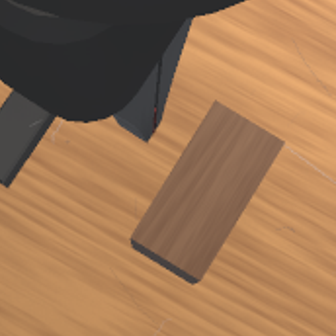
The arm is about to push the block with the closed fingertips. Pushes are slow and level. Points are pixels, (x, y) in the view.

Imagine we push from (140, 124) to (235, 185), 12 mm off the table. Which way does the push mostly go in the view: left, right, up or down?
right

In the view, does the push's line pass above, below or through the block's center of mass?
Above it

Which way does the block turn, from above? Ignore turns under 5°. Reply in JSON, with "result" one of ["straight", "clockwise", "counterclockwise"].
{"result": "clockwise"}
